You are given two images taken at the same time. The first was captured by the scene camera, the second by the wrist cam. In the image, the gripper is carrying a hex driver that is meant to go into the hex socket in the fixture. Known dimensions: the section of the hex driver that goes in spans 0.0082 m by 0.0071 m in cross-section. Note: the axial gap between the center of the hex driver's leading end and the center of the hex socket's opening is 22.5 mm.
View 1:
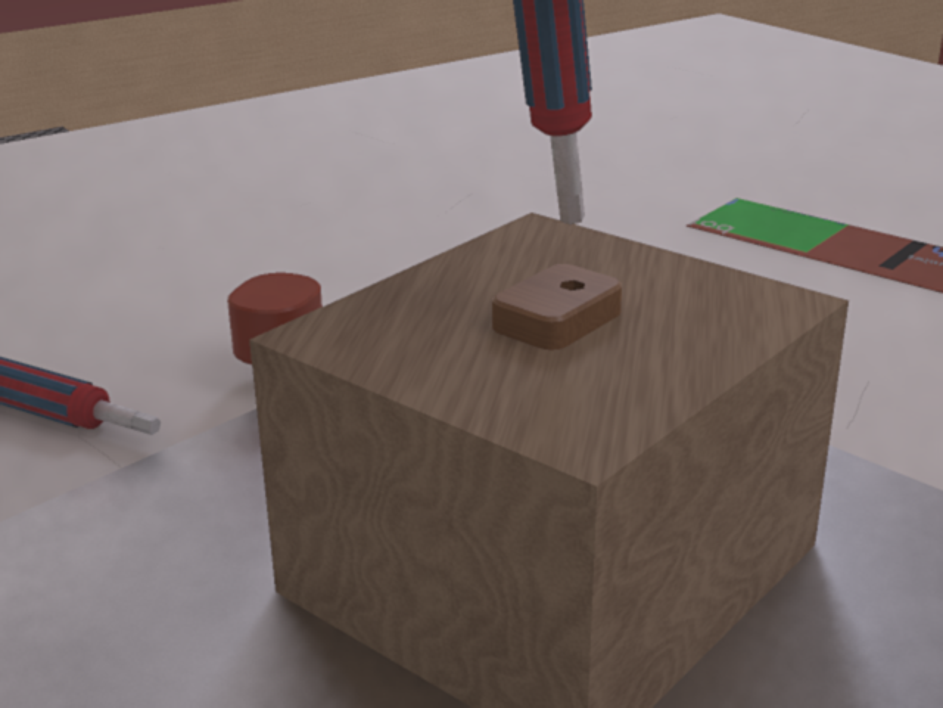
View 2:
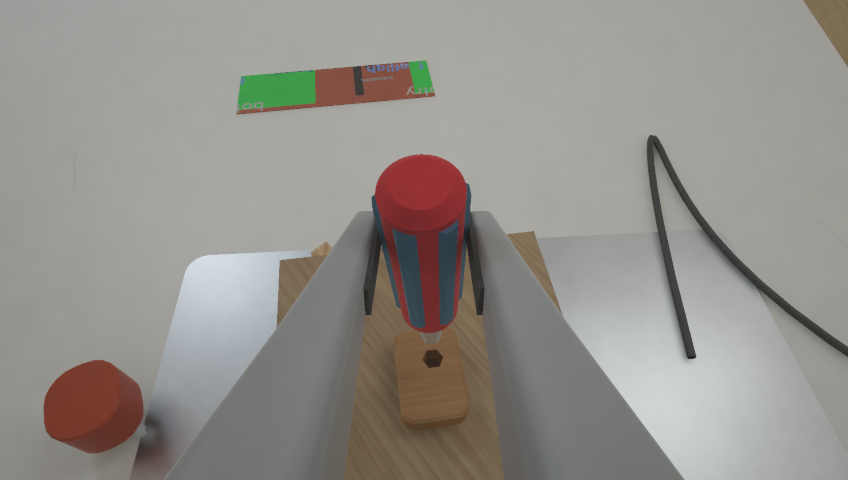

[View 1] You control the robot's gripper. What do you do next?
Tilt the hex driver's upper end 7° right and 5° away from the camera, pivoting on its tip. Roll it 8° counterclockwise, as seen from its upper end. Shift the hex driver 0.5 mm right and 0.7 mm towards the camera. Then guide it straight in.
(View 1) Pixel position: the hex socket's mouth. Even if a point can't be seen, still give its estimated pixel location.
(572, 285)
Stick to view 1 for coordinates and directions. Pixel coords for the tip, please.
(572, 219)
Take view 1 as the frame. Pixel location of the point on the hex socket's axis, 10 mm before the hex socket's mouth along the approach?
(573, 257)
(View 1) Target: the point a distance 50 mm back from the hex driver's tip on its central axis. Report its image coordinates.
(556, 69)
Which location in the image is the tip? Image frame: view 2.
(431, 335)
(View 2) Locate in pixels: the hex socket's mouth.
(432, 358)
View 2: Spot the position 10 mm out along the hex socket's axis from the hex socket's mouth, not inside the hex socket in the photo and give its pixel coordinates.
(433, 349)
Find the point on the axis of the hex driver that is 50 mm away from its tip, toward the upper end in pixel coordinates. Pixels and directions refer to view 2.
(427, 286)
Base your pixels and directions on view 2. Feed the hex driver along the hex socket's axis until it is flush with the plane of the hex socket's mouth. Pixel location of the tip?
(430, 358)
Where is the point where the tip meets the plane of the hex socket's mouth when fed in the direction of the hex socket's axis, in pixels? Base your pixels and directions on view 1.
(571, 284)
